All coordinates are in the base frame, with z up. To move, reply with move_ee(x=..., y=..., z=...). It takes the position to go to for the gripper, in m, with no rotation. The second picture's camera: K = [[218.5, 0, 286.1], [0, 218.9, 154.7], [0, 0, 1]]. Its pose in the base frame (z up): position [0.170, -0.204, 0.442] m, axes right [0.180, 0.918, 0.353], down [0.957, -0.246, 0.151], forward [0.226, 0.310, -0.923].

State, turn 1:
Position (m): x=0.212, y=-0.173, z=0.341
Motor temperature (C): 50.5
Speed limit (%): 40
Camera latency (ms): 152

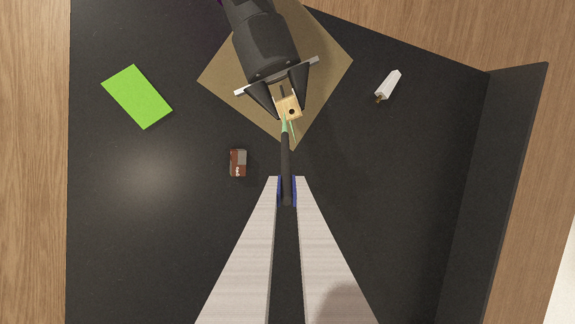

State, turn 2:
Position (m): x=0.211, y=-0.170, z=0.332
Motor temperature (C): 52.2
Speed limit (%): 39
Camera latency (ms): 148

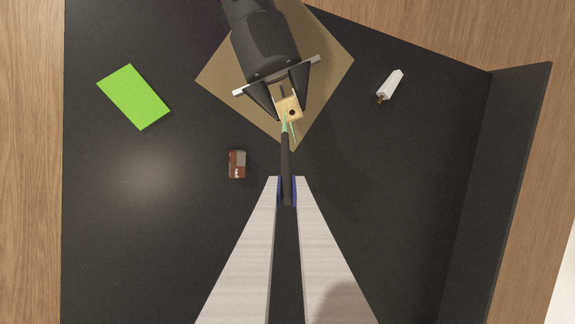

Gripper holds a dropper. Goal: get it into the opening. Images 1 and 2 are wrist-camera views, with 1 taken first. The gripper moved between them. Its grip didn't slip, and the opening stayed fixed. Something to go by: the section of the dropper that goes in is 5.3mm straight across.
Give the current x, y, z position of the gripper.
x=0.211, y=-0.170, z=0.332
